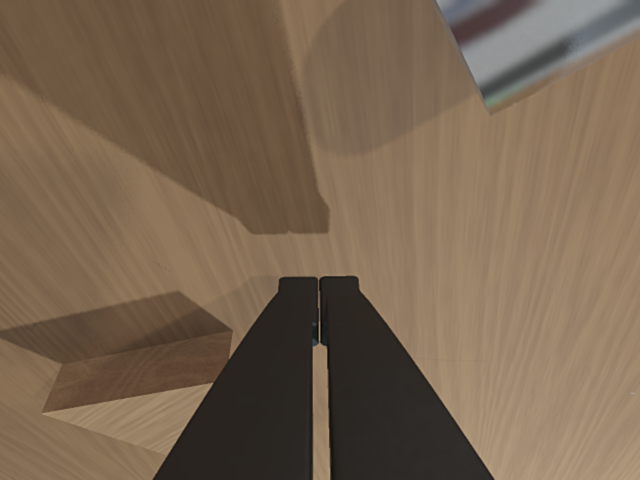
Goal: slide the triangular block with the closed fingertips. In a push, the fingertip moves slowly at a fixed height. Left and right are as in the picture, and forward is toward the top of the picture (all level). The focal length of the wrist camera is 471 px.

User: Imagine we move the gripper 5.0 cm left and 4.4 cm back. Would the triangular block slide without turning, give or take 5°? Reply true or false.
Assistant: false

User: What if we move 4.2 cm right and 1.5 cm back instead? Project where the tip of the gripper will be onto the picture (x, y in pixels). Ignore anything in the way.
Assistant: (466, 320)
